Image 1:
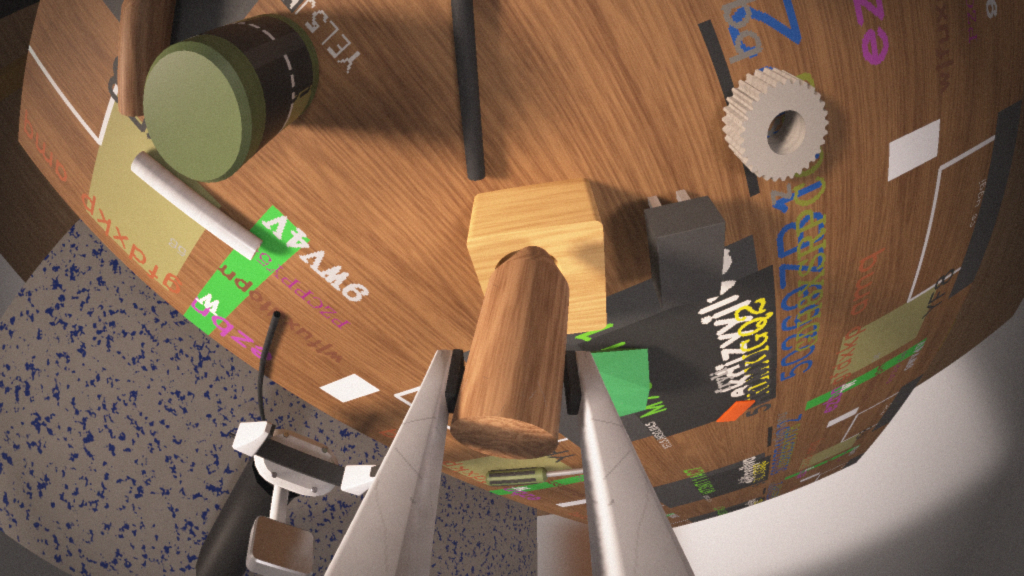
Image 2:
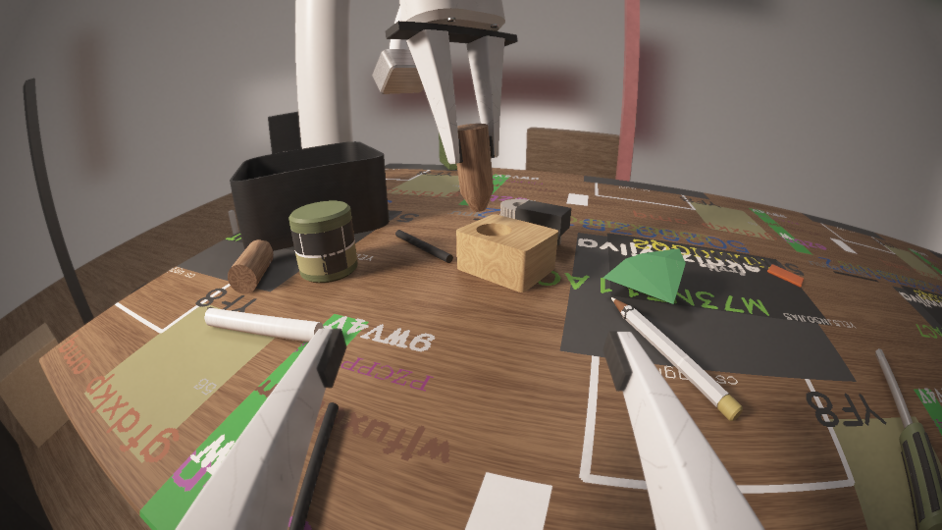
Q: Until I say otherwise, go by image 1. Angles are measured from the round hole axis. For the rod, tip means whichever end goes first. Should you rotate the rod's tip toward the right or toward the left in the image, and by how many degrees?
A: Toward the left, 8°

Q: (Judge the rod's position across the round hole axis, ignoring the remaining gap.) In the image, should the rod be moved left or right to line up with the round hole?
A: Left

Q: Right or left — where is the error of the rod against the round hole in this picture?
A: Right

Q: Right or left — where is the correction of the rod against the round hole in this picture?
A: Left

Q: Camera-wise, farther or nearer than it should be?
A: Nearer

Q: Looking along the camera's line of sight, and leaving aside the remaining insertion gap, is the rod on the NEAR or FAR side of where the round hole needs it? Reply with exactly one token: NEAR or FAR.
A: NEAR
